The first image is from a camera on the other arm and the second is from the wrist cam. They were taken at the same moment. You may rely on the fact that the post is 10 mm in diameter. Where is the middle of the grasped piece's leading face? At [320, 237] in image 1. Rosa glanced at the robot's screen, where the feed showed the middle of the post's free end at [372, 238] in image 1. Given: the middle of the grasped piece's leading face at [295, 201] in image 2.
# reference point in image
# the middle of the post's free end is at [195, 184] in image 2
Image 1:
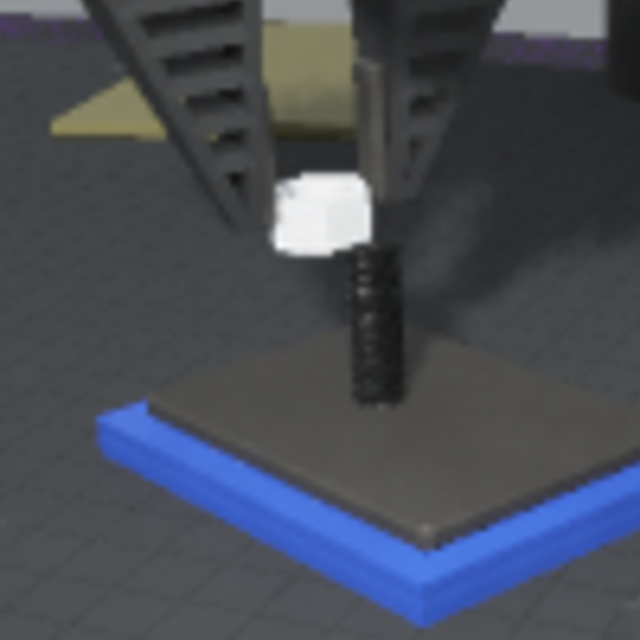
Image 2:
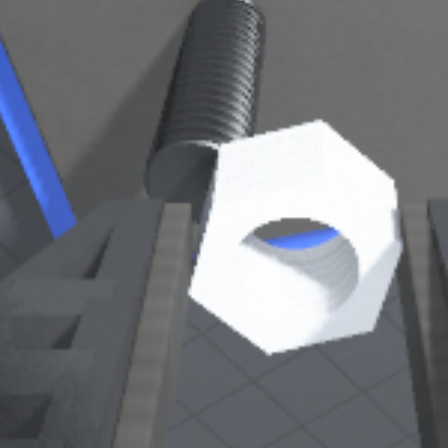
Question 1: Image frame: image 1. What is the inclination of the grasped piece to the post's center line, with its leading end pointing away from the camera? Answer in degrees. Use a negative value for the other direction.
2
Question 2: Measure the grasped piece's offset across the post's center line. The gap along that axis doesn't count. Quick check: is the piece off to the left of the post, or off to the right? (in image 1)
It's off to the left.
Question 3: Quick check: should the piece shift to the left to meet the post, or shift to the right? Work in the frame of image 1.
It should shift to the right.
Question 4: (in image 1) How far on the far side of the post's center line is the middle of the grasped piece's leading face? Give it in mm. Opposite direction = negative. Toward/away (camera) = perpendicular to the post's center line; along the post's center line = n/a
-3.3
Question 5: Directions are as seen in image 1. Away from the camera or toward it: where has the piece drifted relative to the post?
Toward it
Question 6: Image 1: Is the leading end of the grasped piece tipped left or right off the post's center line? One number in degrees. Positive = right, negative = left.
1
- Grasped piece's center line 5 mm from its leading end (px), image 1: [318, 209]
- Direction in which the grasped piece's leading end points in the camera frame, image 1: [0.00, 0.85, 0.53]
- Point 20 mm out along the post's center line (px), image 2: [157, 367]
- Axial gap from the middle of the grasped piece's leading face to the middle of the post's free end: 1.7 mm
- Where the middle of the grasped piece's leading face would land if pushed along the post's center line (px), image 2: [295, 189]
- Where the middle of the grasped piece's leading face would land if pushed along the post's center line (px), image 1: [320, 247]
